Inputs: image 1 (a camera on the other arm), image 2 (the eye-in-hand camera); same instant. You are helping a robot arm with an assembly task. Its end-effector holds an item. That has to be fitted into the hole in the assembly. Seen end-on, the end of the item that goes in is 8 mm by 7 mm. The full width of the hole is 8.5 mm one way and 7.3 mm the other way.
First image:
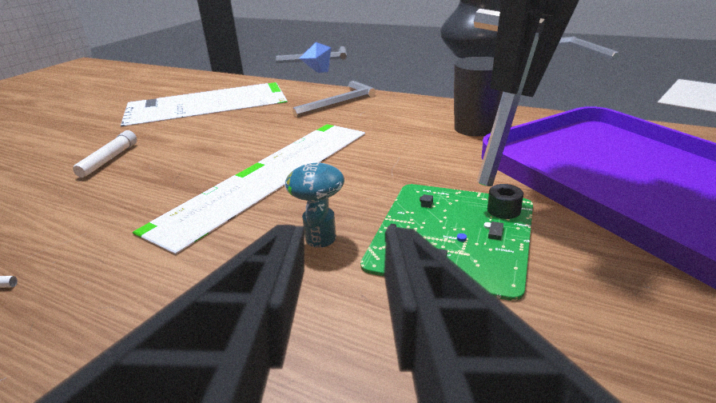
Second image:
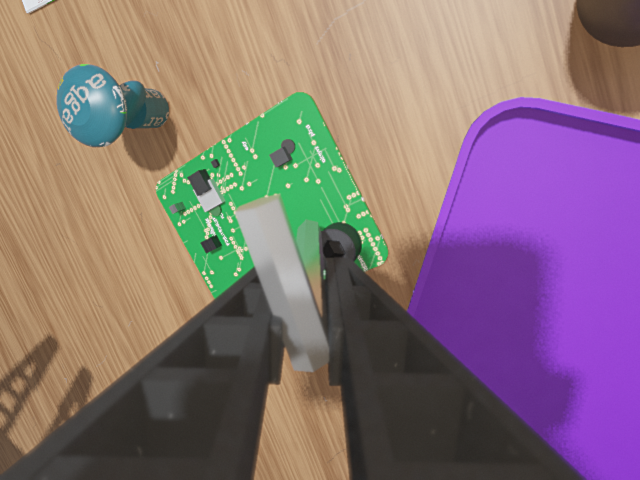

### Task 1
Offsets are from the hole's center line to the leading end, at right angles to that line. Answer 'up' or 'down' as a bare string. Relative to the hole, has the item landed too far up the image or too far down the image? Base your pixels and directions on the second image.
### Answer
up

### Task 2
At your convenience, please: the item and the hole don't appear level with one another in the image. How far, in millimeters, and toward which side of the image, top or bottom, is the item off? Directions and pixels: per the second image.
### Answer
Toward the top, 8.0 mm
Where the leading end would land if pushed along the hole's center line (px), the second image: x=313, y=227
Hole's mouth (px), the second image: x=332, y=251
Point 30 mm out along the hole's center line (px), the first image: x=514, y=133
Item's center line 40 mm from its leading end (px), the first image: x=509, y=100
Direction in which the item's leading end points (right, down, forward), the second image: [-0.02, -0.28, 0.96]
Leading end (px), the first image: x=484, y=184
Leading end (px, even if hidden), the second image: x=309, y=230

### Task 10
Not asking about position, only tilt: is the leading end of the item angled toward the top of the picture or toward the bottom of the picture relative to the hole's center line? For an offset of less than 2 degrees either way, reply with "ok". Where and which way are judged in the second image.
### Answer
ok
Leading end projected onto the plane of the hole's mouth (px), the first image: x=483, y=190
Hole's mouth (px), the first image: x=506, y=191

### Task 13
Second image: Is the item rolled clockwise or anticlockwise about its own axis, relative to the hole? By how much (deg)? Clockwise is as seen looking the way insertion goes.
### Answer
Clockwise, 12 degrees

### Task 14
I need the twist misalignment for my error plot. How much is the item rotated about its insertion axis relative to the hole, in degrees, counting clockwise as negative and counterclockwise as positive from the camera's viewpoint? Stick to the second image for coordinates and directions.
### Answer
-12°

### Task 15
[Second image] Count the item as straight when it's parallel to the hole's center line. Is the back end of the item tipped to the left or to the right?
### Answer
right

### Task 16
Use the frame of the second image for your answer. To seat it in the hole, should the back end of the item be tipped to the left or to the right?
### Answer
left
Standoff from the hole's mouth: 3.8 mm
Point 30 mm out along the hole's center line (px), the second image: x=302, y=282
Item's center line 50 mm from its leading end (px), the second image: x=307, y=289

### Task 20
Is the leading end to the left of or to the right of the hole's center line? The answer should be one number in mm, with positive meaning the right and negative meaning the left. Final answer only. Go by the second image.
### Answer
-7.0

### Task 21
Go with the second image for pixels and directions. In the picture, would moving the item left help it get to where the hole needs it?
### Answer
No

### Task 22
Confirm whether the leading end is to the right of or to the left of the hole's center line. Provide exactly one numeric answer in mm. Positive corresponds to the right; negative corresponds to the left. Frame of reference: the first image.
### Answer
-10.5

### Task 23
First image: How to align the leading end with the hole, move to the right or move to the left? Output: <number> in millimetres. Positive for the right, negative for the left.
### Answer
10.5
